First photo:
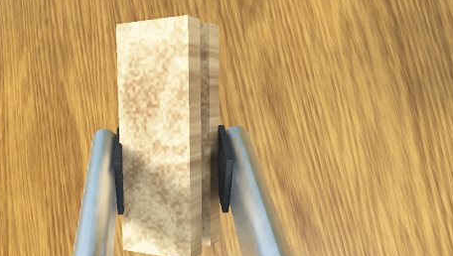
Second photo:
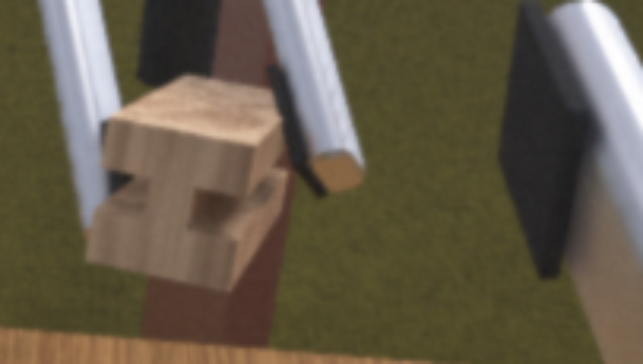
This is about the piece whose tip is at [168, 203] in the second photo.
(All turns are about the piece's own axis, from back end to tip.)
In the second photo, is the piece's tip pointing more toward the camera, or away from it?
toward
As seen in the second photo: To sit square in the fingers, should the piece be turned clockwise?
no
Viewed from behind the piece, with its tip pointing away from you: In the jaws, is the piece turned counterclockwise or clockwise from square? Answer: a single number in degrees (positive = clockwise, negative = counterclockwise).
-29
